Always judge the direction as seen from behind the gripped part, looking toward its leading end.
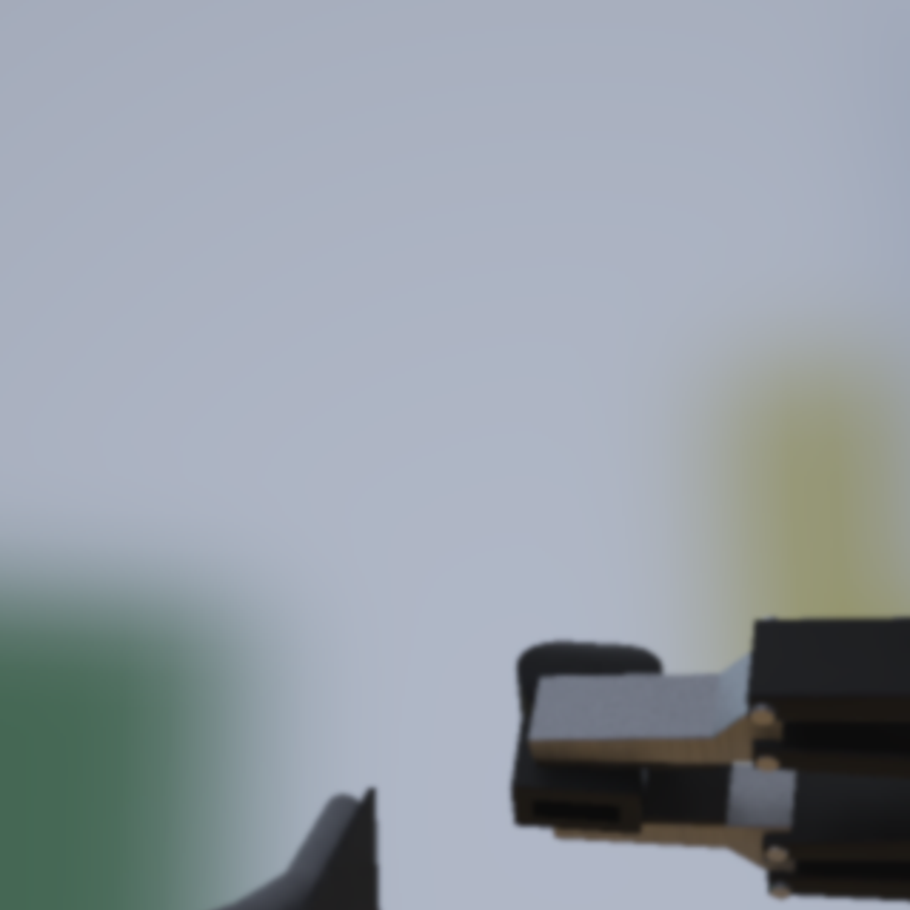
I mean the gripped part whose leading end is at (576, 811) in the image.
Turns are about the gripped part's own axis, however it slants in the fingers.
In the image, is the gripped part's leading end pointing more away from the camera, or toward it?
Toward

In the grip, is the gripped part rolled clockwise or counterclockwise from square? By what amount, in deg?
Counterclockwise, 6.2 degrees
